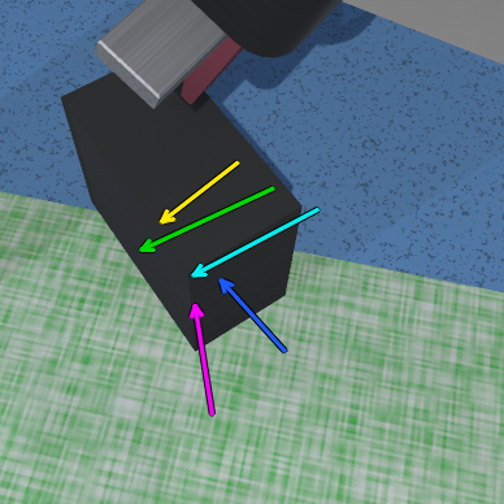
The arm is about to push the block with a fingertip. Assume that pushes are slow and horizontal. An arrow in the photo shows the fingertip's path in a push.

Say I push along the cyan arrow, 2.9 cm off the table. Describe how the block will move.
It slides, and turns clockwise by about 40° (seen from above).
